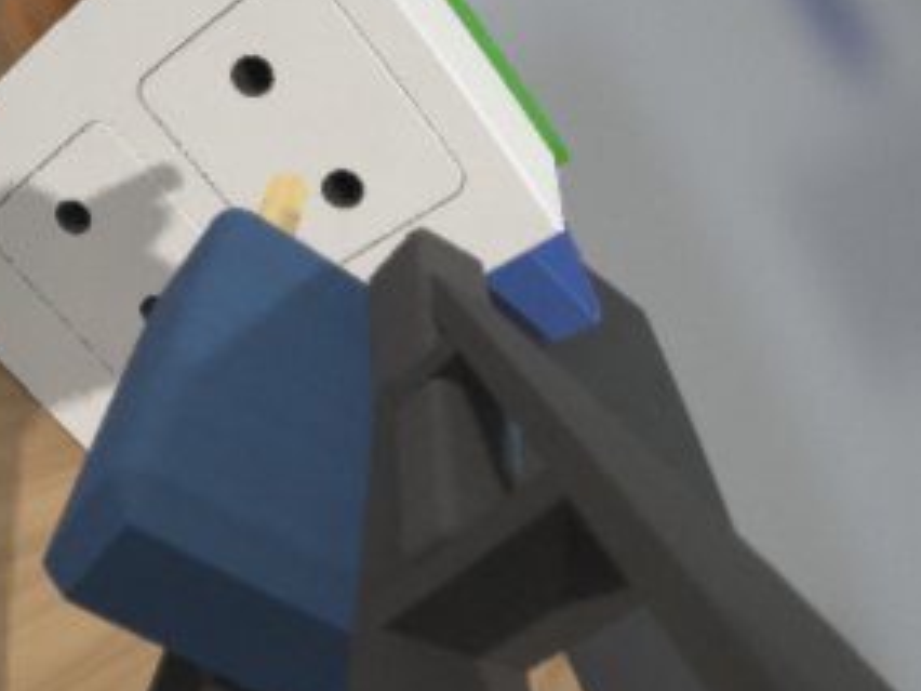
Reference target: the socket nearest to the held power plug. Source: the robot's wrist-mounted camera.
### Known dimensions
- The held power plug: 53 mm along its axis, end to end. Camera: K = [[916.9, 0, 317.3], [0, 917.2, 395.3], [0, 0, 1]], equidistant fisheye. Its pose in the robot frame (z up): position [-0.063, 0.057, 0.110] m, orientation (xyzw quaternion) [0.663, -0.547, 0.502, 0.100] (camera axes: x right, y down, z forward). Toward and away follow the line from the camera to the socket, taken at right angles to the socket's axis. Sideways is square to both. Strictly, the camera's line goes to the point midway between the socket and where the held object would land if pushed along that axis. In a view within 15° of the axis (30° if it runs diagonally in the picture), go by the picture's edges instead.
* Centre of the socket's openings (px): [298, 133]
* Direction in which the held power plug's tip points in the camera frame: [0.14, -0.67, 0.73]
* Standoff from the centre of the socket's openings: 18.7 mm
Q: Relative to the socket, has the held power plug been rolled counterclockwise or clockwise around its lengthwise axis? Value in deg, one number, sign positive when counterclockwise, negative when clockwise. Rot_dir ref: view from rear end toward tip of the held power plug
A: 17
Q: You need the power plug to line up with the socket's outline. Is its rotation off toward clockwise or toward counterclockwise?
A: It's off toward counterclockwise.
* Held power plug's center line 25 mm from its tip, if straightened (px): [320, 354]
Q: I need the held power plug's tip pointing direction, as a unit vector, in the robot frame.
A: [0.94, -0.33, 0.05]
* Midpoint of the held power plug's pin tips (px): [360, 232]
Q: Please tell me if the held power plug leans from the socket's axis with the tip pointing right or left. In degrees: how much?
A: 4° left
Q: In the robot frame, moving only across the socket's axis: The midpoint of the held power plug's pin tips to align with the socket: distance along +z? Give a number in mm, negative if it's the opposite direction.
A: -5.7
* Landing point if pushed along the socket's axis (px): [380, 171]
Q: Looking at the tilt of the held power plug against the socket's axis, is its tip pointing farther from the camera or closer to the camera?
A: Closer
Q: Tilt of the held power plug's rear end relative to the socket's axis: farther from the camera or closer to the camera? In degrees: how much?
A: 6° farther
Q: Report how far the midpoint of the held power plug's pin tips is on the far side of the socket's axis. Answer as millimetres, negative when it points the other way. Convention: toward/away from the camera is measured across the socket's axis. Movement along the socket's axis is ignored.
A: 0.1
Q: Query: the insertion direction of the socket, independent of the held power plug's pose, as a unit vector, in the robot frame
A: [0.90, -0.43, 0.00]
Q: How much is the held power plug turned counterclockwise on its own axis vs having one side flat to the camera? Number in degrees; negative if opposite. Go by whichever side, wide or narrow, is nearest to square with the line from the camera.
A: -25
